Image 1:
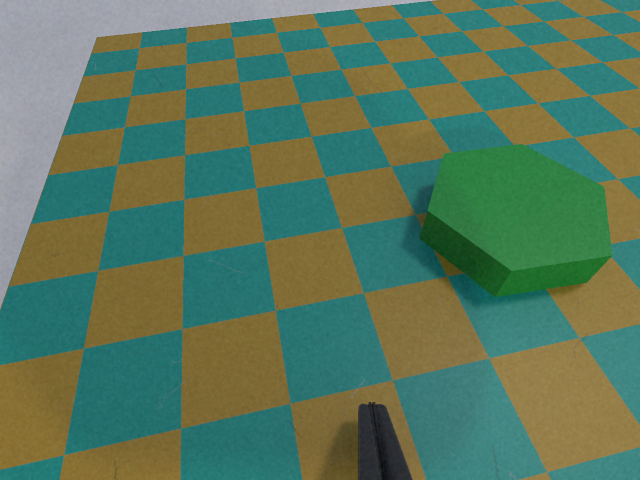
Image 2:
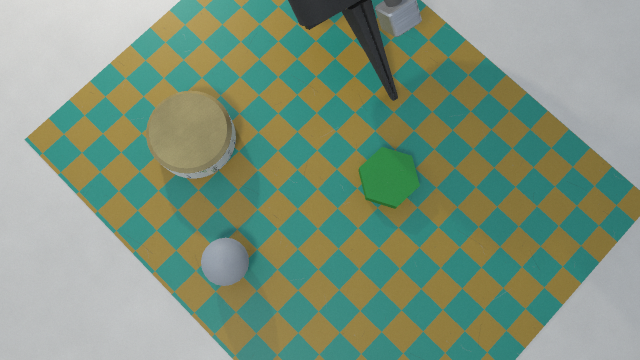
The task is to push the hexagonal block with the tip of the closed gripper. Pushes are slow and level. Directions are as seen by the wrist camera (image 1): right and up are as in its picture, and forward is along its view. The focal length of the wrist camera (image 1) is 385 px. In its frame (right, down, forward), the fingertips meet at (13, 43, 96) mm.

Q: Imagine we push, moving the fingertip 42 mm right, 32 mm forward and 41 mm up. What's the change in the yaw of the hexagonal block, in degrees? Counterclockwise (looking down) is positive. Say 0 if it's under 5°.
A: 0

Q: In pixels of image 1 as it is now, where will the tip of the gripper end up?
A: (485, 246)

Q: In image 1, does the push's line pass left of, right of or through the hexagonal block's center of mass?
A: Through it
